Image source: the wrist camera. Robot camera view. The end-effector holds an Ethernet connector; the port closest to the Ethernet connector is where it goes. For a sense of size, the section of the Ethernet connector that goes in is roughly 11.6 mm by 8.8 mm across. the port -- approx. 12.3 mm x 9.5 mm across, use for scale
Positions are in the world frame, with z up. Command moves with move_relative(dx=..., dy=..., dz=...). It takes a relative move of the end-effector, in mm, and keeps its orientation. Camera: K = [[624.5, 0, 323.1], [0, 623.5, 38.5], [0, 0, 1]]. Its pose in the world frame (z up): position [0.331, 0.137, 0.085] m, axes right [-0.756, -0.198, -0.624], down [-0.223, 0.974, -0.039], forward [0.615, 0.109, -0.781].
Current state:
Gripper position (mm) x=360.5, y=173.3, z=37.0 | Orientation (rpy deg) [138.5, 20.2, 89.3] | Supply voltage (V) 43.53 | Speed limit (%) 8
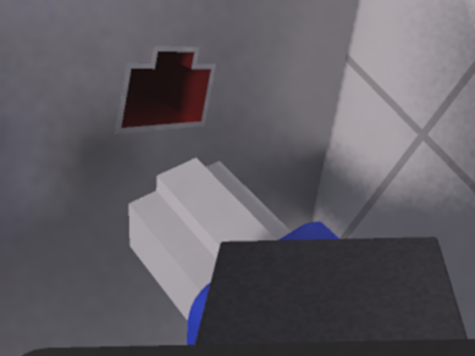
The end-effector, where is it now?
x=360.5, y=173.3, z=37.0

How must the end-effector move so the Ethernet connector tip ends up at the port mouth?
move_relative(dx=8.3, dy=-9.9, dz=-3.2)
